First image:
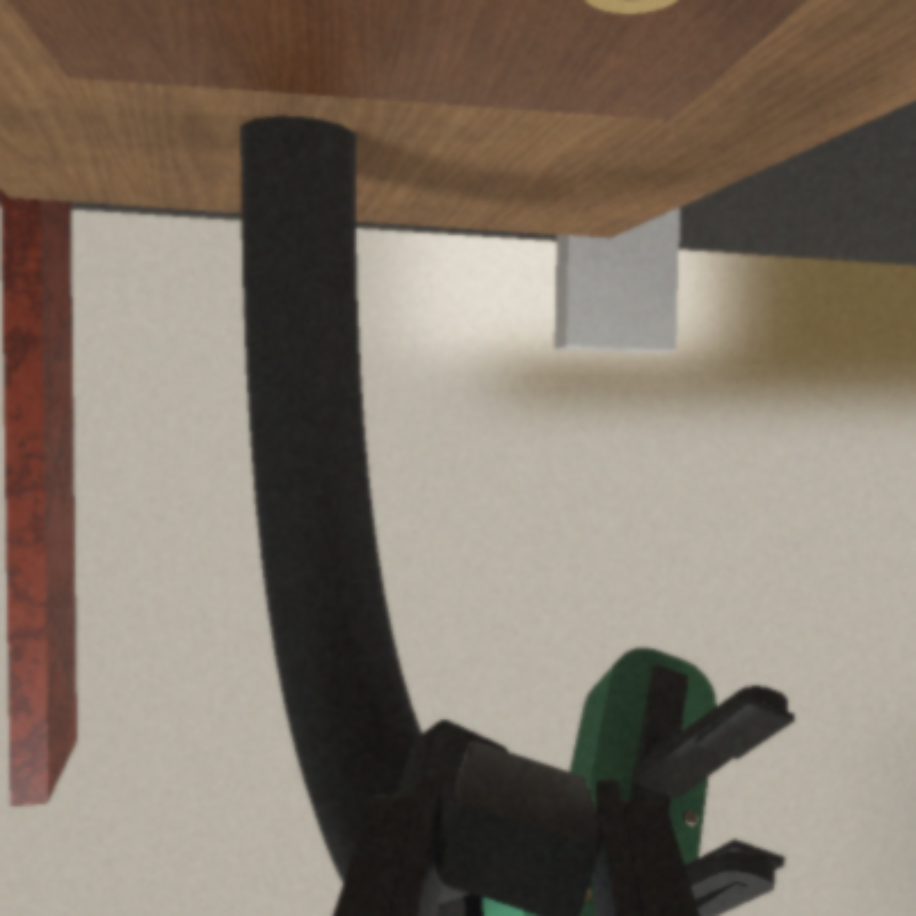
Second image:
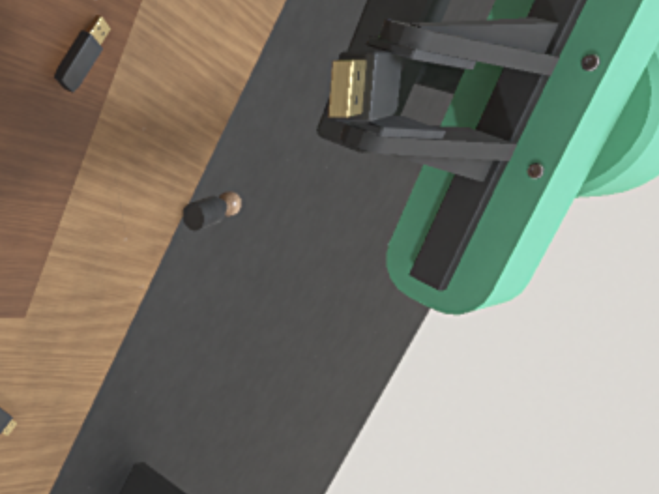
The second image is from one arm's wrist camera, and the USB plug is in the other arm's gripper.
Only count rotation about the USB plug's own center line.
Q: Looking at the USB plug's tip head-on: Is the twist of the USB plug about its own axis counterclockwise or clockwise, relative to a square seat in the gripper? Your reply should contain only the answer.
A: Counterclockwise
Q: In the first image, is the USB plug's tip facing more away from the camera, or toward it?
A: Away
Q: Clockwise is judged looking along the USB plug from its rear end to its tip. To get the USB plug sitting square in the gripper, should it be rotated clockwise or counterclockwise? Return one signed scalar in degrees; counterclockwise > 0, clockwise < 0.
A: 17
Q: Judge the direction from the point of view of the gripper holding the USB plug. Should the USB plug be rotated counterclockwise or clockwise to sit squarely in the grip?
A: Counterclockwise
